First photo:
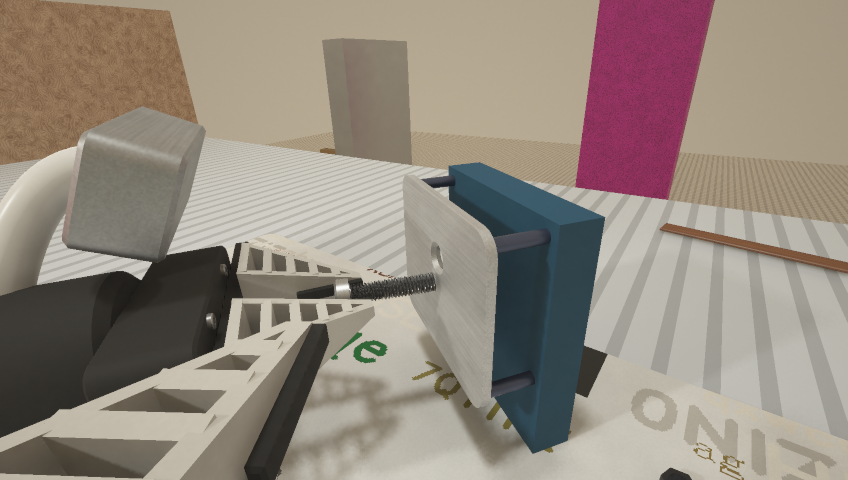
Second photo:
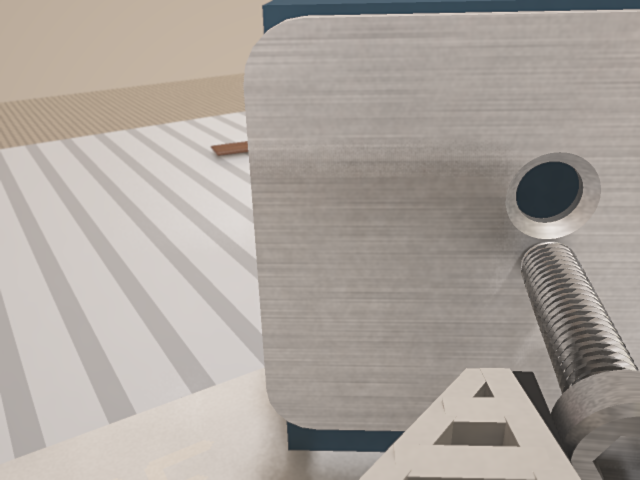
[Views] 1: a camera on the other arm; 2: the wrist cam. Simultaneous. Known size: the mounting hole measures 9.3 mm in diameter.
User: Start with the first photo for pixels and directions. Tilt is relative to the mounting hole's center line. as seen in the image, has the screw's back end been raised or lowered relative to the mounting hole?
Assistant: it's been raised.
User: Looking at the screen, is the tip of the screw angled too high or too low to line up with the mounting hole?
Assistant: Too low
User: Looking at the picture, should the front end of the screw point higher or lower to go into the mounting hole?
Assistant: higher
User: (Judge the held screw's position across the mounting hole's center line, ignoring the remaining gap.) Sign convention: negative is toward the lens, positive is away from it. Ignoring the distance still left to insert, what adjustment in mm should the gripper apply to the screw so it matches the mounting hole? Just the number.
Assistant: -5
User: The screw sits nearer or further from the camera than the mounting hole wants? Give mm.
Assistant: Further, 5 mm.
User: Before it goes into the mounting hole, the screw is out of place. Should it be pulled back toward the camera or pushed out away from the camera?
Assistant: Pulled back
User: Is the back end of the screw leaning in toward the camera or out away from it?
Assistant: away
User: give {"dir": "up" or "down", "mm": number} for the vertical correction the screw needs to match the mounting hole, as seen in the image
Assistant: {"dir": "up", "mm": 9}
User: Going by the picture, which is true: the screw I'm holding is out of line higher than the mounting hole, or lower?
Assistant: lower
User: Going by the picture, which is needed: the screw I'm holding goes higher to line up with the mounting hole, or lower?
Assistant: higher
